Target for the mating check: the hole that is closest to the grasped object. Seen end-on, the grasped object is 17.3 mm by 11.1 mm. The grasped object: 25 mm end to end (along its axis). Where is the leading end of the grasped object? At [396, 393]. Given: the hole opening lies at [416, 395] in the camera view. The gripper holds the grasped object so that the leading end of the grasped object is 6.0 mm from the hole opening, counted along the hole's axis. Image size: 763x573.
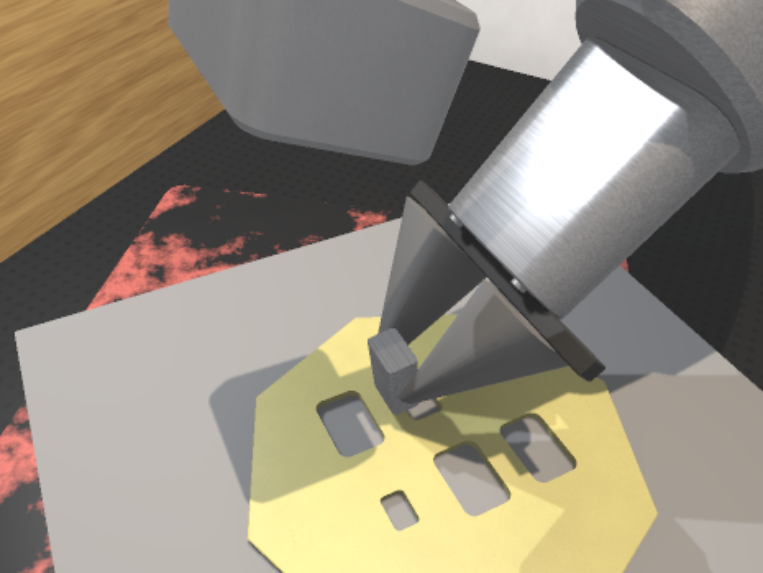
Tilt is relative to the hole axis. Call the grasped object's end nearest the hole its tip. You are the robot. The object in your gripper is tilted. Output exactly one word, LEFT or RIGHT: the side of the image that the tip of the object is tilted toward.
RIGHT
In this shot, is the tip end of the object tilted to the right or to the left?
It's tilted to the right.
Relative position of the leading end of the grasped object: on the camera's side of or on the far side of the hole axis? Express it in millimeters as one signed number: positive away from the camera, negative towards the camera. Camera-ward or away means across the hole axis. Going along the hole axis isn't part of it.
-4.8
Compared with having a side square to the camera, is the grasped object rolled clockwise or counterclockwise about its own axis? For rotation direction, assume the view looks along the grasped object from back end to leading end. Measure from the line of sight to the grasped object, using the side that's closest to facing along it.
Counterclockwise
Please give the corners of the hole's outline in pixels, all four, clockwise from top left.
[390, 383], [419, 372], [443, 408], [413, 420]
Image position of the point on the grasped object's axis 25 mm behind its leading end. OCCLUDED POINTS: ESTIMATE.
[391, 350]
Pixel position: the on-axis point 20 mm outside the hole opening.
[421, 361]
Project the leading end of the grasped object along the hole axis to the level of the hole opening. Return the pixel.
[395, 403]
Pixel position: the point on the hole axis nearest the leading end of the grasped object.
[418, 386]
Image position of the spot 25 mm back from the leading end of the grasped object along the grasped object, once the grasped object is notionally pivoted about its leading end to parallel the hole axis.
[401, 348]
